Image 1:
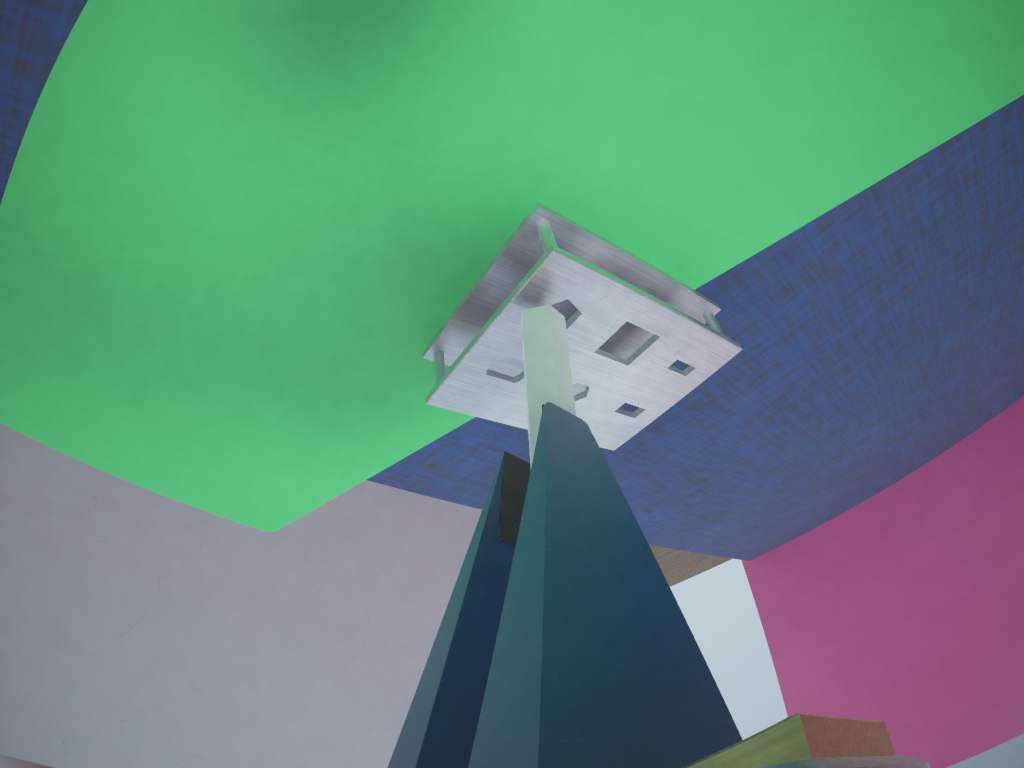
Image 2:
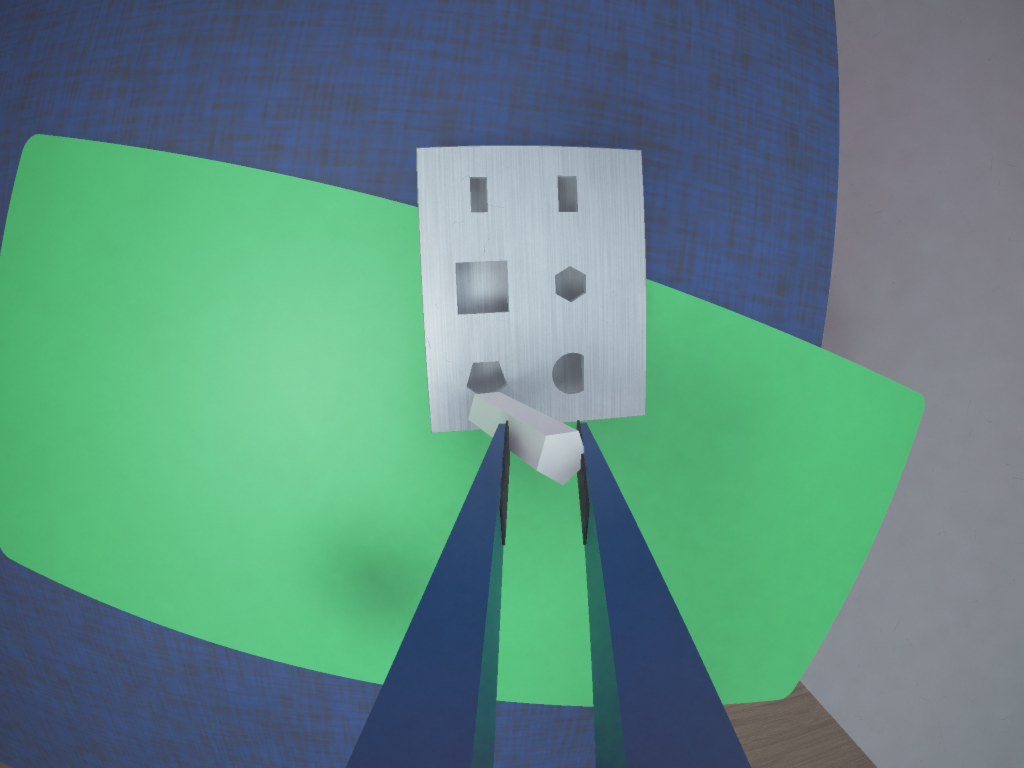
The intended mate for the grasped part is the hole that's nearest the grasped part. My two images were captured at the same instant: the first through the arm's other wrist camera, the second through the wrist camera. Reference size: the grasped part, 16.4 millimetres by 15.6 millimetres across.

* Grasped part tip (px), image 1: (540, 317)
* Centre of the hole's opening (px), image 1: (559, 316)
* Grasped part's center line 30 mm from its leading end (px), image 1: (547, 394)
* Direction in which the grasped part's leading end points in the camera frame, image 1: [-0.05, -0.89, 0.44]
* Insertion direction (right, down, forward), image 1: [-0.15, -0.78, 0.61]
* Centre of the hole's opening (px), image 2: (486, 379)
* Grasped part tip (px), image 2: (487, 410)
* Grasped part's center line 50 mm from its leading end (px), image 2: (539, 442)
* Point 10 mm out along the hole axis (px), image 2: (489, 384)
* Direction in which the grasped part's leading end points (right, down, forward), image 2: [-0.36, -0.15, 0.92]
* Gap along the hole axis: 6.6 mm
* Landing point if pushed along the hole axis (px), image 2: (485, 406)
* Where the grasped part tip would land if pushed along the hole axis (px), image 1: (537, 305)

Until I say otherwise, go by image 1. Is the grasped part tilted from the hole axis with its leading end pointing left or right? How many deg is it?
Right, 8.1°

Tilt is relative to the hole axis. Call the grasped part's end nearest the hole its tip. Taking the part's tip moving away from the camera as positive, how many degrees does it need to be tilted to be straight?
9.7°

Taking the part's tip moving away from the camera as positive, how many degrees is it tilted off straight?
-9.7°

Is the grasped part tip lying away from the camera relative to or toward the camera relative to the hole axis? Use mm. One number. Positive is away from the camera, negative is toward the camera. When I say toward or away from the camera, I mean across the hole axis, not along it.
-8.9

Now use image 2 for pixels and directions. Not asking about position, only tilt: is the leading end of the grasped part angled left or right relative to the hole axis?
Left

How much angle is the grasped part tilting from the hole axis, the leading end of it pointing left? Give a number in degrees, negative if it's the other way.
+12.4

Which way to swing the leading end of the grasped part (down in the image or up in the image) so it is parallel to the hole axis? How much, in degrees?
Up, 2.1°

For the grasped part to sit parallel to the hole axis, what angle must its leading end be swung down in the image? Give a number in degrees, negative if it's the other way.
-2.1
